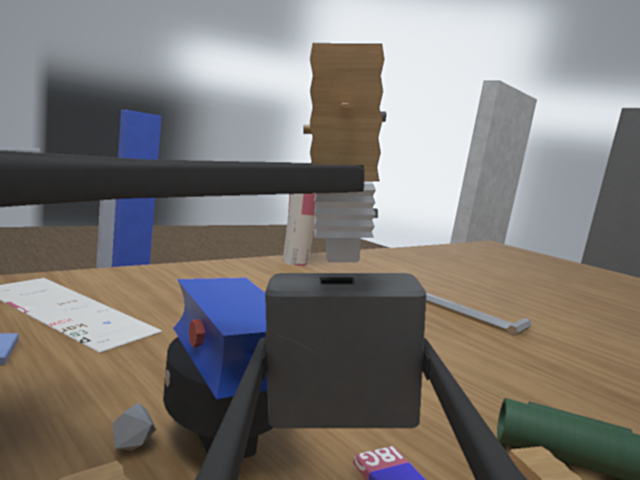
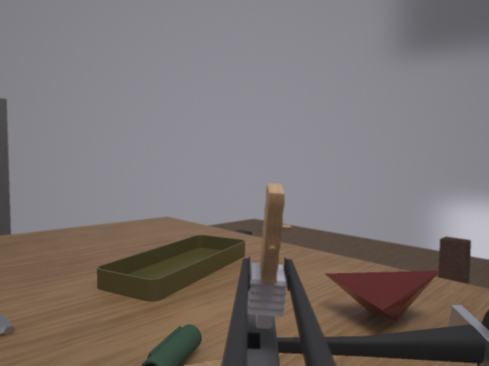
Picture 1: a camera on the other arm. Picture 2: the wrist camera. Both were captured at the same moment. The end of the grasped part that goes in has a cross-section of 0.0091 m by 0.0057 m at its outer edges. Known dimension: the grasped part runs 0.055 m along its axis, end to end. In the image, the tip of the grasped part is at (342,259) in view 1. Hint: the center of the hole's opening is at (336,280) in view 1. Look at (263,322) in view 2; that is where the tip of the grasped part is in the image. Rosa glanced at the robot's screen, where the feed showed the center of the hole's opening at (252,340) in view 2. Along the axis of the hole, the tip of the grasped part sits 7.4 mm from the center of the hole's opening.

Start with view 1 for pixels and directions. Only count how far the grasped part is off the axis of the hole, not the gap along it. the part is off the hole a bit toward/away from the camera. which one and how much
toward, 4 mm
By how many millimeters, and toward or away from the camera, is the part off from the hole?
4 mm toward the camera.
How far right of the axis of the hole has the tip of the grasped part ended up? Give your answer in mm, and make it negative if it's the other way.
2
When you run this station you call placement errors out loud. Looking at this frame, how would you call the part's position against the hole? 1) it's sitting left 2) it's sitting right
2
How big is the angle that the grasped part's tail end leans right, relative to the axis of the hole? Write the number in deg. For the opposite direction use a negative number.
0
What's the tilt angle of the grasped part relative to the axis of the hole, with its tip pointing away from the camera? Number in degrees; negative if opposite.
2
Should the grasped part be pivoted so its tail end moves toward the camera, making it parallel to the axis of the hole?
no
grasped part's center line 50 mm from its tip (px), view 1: (346,67)
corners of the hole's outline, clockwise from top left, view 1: (320,277), (352,277), (353,283), (320,283)
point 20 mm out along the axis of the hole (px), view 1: (337,212)
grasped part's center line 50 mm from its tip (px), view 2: (274,201)
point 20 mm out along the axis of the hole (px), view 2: (253,294)
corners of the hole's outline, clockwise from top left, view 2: (244,332), (259,333), (259,348), (244,347)
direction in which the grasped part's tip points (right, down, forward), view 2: [-0.07, 0.98, 0.20]
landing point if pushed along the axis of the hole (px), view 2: (262,338)
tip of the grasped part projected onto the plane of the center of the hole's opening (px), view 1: (342,285)
